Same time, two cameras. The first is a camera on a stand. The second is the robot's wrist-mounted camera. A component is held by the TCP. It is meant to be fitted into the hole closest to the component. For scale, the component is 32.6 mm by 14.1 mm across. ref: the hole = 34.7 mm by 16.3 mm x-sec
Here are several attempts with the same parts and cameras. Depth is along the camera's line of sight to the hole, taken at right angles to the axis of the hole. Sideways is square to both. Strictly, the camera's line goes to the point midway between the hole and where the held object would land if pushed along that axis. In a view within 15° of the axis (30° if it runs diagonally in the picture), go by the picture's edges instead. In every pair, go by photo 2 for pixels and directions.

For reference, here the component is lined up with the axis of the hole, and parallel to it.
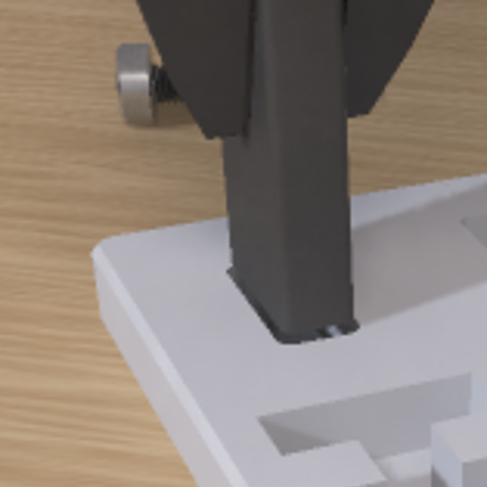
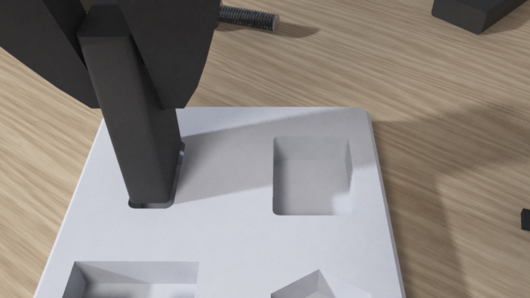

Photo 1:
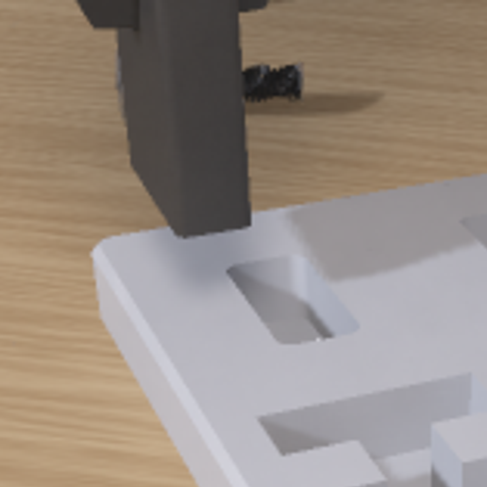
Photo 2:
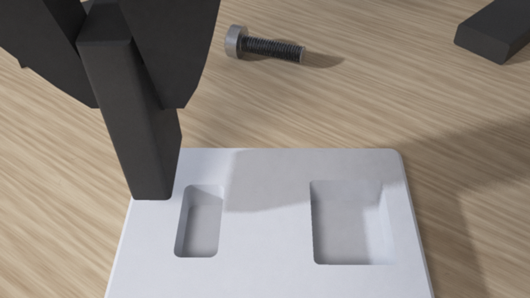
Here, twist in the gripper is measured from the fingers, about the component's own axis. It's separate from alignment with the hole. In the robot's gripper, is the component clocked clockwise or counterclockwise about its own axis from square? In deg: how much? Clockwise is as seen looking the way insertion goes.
0°

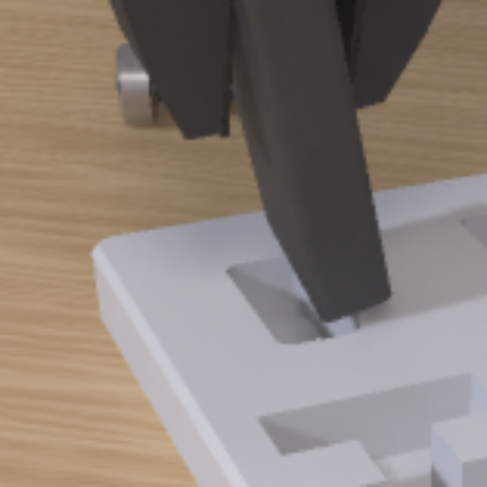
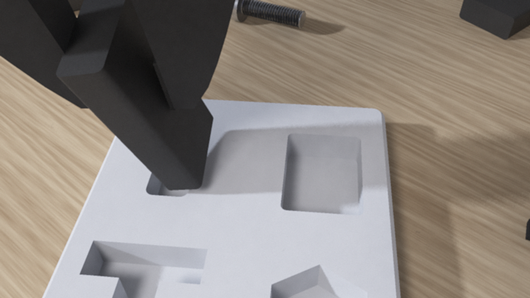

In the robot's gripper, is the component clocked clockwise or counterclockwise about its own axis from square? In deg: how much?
clockwise, 5°

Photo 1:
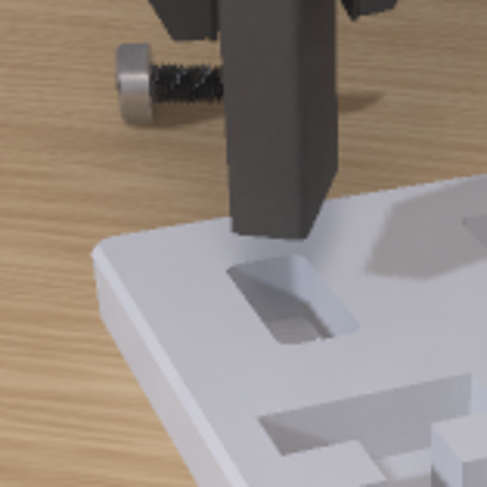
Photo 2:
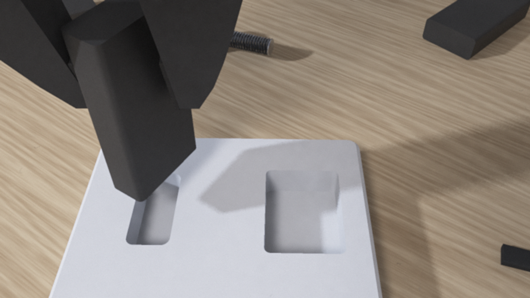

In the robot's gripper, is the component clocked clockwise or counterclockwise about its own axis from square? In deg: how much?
clockwise, 31°

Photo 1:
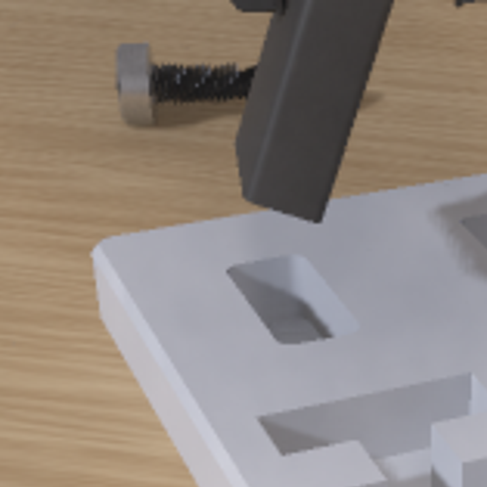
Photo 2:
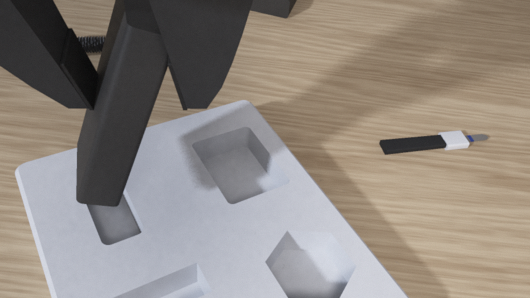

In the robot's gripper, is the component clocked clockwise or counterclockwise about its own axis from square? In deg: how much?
counterclockwise, 18°
